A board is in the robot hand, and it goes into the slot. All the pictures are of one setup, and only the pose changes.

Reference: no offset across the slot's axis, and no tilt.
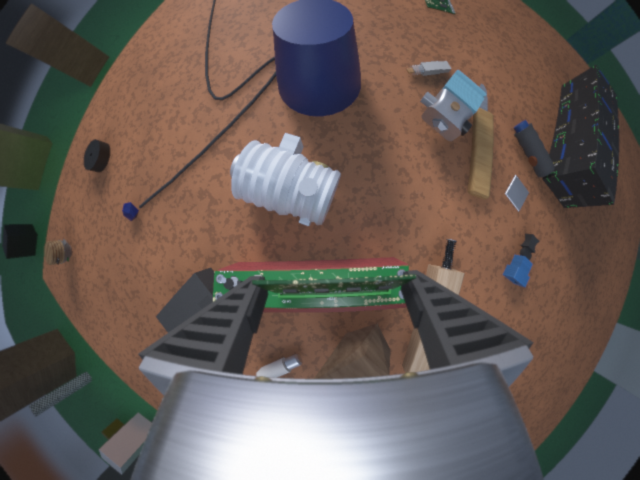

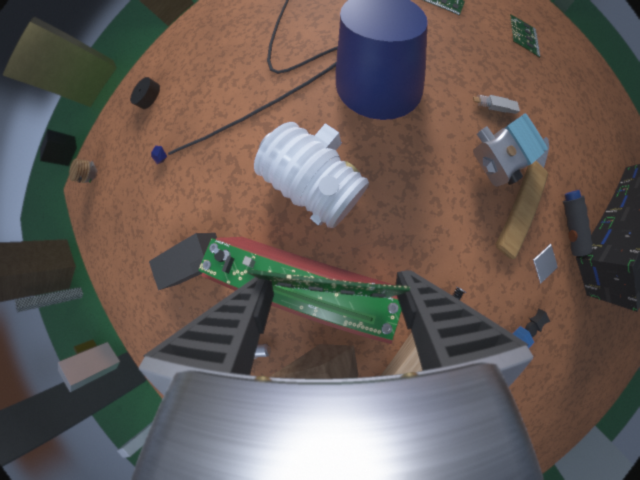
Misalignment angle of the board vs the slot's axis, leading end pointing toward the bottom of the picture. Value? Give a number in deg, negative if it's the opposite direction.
0

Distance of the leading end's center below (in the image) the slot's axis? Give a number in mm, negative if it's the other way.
-5.6

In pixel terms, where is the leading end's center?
[329, 291]

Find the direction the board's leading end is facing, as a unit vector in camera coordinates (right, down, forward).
[0.07, 0.31, 0.95]

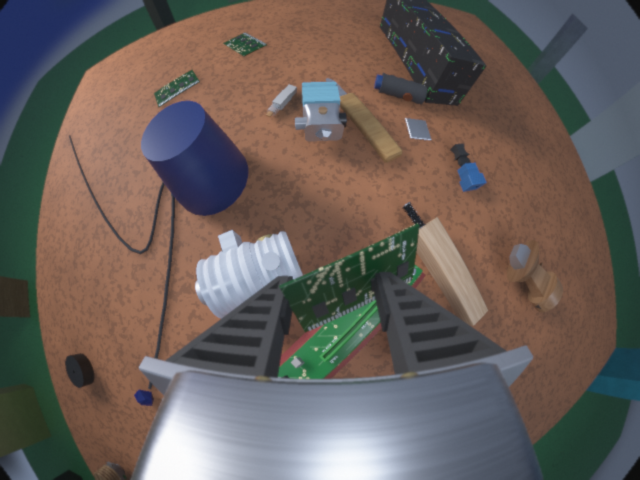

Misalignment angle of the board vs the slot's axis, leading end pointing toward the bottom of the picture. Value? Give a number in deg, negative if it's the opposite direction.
20

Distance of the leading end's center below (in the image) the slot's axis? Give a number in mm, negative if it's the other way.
-4.4

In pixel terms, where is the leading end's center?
[361, 305]

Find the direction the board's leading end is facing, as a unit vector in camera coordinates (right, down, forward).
[0.20, 0.72, 0.66]

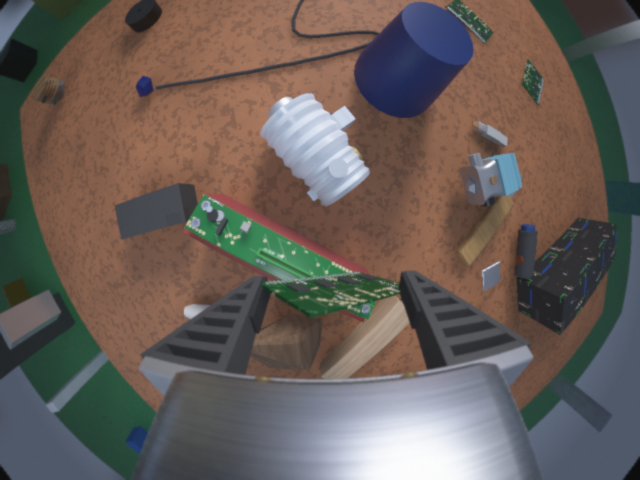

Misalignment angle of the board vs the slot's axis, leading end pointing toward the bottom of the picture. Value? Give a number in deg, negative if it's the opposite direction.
-12

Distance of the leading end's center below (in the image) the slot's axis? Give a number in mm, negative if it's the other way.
0.1

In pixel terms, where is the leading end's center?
[315, 278]

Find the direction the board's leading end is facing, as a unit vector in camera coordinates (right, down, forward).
[-0.60, -0.10, 0.79]

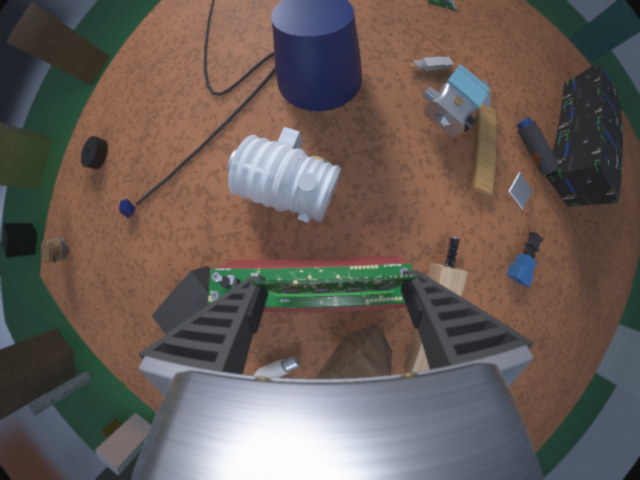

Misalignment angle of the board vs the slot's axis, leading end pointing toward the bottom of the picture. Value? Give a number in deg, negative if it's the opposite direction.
0

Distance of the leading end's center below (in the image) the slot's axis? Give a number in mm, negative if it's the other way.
0.1

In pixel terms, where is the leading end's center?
[334, 290]

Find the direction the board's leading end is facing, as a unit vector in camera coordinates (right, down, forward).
[0.07, 0.31, 0.95]

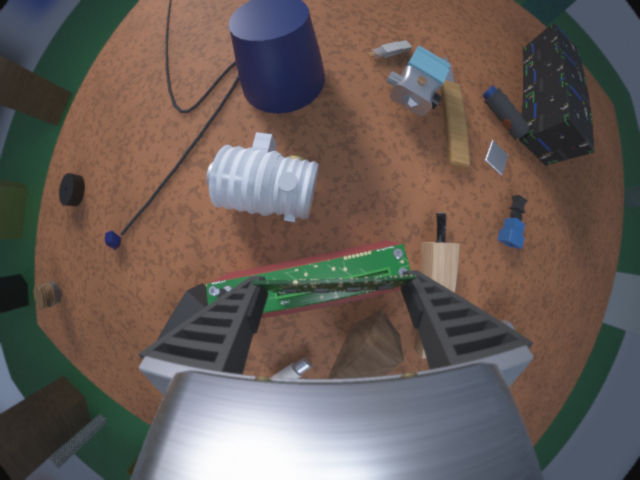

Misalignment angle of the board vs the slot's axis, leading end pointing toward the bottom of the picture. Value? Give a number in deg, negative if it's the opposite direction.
0

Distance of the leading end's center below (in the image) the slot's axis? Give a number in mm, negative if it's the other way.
4.2

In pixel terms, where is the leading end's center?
[334, 290]

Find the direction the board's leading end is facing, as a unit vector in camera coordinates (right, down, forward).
[0.07, 0.31, 0.95]

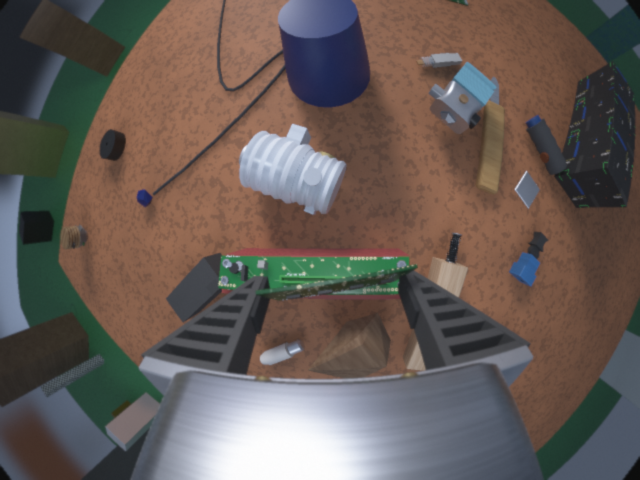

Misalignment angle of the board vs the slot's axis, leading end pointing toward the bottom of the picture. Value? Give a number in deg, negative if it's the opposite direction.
2

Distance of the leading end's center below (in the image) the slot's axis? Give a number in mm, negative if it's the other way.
6.9

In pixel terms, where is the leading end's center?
[336, 290]

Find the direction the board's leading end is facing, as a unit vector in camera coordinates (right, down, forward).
[0.07, 0.31, 0.95]

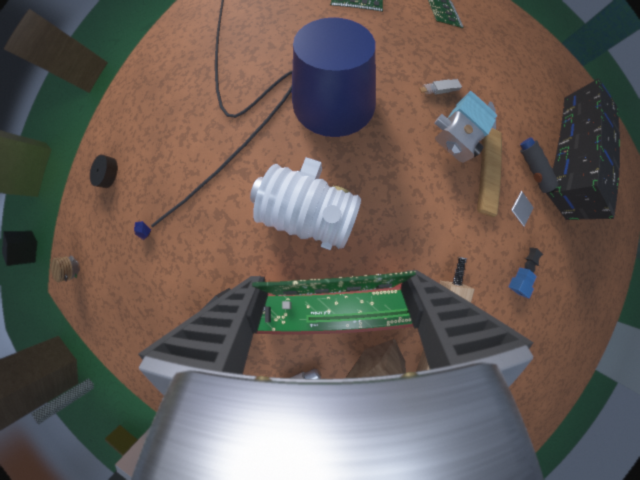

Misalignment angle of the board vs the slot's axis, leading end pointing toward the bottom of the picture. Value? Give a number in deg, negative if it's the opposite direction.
0

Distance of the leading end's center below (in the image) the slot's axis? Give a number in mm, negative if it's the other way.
-13.2

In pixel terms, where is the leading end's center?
[334, 291]

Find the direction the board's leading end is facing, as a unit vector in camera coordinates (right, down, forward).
[0.07, 0.32, 0.95]
